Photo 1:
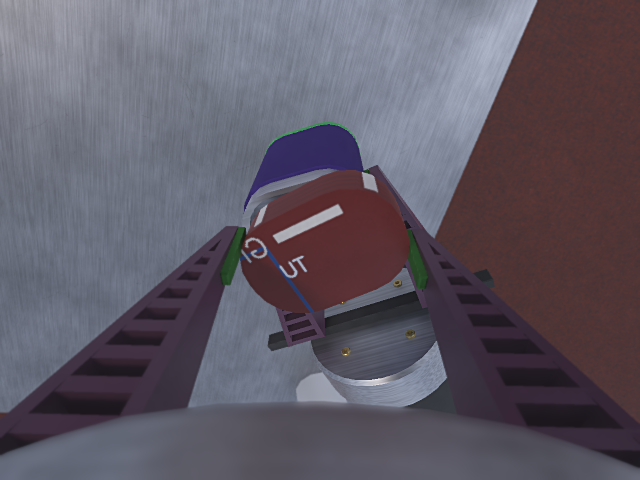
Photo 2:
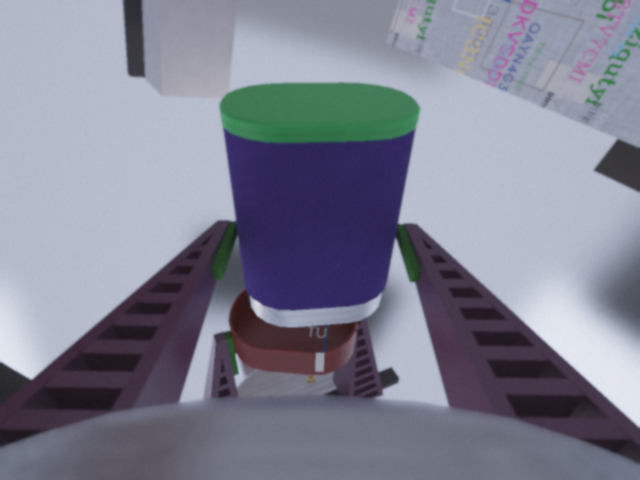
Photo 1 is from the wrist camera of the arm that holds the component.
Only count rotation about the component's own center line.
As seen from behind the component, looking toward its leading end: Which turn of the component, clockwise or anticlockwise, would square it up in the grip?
clockwise

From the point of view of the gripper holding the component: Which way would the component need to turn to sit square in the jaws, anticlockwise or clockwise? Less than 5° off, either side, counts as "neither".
clockwise

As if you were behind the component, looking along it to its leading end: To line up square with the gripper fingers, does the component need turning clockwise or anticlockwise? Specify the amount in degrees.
29° clockwise

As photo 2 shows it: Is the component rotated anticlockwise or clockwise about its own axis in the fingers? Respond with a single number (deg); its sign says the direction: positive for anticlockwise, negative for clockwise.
-29
